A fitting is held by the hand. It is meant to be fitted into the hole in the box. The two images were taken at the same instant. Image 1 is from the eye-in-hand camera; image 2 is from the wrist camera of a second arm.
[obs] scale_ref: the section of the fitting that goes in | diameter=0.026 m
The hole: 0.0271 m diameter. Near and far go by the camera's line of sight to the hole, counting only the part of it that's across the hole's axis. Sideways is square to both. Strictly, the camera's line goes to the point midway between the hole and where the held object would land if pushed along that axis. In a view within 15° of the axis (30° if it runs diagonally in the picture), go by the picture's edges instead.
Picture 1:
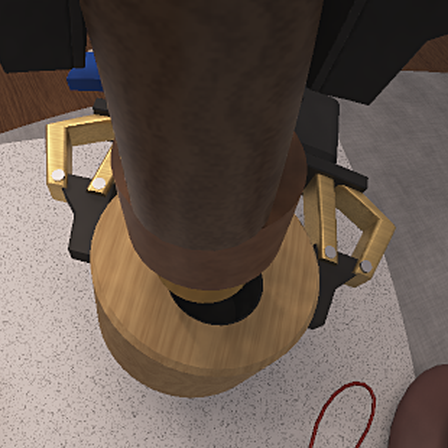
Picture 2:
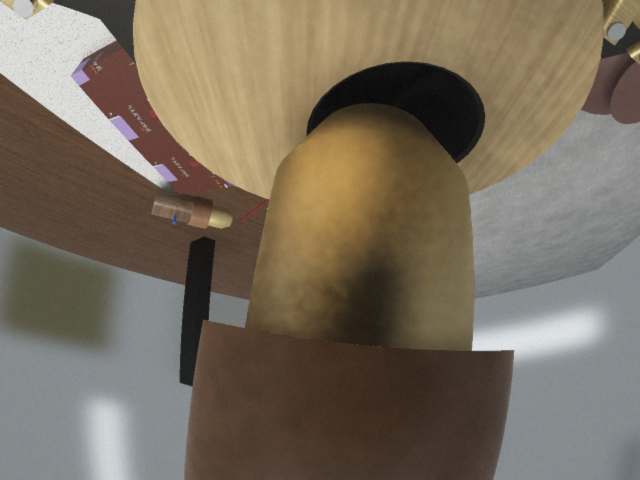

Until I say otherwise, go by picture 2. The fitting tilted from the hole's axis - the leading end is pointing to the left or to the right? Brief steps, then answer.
Leading end at [373, 144]
30 mm back along its center line: [355, 359]
If it were straight, that would be at [394, 360]
The difference has a component of 38.0 px to the left
At about 8.65 px/mm, that's 38.0 / 8.65 = 4.4 mm
Its tail end leans asin(4.4 / 30) = 8° that way, so its leading end points to the right
So: Right
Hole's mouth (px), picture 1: [215, 277]
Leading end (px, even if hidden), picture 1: [202, 270]
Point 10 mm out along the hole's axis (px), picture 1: [223, 261]
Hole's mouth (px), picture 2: [398, 136]
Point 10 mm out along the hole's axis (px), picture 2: [410, 191]
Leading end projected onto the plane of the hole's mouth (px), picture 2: [371, 135]
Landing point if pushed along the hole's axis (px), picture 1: [200, 273]
